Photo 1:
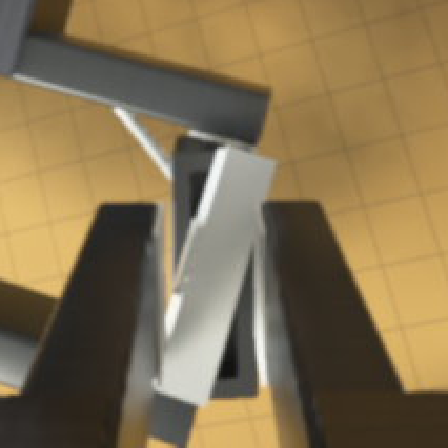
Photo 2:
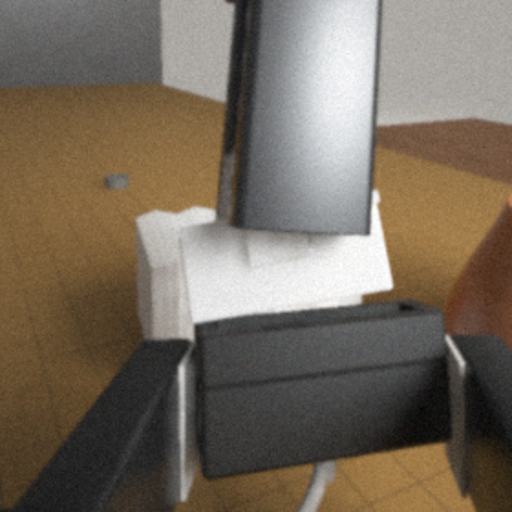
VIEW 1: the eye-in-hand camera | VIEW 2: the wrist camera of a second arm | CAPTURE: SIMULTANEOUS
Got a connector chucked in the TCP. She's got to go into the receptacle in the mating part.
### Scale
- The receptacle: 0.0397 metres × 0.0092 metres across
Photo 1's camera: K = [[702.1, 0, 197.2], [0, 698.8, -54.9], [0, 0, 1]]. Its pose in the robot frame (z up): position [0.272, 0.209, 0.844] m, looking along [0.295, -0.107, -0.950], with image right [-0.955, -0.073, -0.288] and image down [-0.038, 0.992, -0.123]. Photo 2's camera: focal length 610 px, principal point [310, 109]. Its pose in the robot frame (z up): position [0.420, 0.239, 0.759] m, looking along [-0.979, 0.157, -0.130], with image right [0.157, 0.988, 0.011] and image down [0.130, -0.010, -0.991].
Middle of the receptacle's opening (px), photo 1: [213, 273]
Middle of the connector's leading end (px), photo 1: [209, 251]
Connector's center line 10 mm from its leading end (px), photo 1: [213, 261]
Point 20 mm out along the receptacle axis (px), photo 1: [215, 312]
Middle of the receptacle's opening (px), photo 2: [317, 315]
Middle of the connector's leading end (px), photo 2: [293, 303]
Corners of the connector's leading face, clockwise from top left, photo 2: [189, 324], [202, 317], [391, 283], [392, 288]
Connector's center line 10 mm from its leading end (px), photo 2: [284, 251]
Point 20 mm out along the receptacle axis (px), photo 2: [312, 212]
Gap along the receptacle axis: 3 mm
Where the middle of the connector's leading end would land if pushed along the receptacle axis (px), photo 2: [293, 318]
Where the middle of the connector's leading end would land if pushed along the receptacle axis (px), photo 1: [209, 247]
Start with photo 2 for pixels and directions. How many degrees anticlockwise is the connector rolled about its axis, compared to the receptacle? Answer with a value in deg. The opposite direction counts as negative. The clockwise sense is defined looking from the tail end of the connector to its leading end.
-19
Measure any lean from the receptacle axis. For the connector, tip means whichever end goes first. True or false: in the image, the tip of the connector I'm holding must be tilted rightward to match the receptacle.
False
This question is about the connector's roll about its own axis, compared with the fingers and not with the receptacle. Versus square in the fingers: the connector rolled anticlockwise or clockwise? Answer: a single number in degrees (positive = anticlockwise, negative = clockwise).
-19
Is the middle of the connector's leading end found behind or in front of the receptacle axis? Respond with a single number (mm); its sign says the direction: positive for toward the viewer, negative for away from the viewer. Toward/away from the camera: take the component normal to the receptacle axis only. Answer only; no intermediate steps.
2
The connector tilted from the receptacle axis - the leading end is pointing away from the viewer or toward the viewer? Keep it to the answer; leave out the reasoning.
Toward
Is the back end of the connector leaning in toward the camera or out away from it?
away
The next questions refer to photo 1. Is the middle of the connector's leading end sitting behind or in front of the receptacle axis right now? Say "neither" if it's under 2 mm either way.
In front
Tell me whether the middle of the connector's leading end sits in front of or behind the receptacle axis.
In front
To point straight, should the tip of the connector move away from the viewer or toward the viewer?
toward
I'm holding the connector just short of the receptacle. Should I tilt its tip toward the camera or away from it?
Toward the camera.
